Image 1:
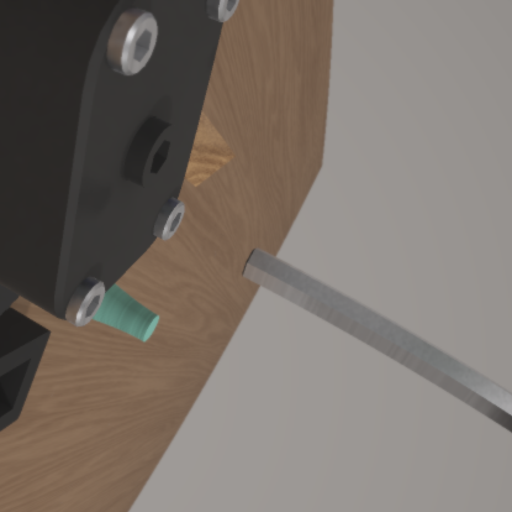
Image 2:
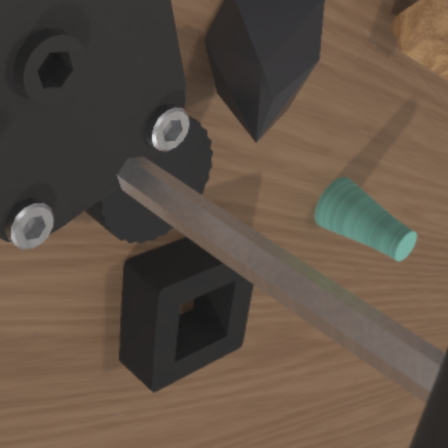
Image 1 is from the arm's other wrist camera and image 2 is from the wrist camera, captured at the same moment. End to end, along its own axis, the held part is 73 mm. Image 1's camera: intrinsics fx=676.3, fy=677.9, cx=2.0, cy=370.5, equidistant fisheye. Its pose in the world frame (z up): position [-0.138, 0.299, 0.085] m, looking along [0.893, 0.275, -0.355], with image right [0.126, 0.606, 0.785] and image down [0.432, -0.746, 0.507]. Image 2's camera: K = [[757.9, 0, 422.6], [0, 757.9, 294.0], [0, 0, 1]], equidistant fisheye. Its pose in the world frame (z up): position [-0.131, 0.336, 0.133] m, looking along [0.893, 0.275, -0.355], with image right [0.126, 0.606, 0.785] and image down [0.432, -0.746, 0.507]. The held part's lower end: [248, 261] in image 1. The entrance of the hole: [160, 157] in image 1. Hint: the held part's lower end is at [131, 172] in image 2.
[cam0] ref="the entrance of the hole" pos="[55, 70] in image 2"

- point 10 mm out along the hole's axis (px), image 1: [233, 193]
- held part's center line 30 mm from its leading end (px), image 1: [463, 381]
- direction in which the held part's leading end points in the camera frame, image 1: [-0.79, -0.48, 0.38]
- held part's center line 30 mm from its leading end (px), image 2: [331, 309]
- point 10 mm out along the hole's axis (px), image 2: [100, 100]
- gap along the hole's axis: 14.8 mm
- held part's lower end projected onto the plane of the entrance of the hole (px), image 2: [63, 121]
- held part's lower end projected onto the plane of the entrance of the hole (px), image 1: [145, 206]

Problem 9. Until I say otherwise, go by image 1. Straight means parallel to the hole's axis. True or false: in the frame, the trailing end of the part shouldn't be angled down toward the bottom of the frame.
False

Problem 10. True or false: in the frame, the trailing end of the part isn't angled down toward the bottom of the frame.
True

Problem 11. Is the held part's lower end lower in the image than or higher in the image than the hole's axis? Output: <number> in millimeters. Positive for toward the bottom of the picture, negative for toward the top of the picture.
6.4

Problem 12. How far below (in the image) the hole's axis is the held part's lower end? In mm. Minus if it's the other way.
6.4

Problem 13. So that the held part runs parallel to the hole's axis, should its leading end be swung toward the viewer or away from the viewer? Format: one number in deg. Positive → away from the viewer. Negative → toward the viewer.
-1

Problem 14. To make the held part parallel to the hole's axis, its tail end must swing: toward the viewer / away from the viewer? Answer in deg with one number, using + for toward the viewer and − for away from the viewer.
-1

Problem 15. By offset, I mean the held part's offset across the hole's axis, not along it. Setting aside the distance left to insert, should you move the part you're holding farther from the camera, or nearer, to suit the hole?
Nearer

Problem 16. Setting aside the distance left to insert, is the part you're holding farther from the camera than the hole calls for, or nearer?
Farther
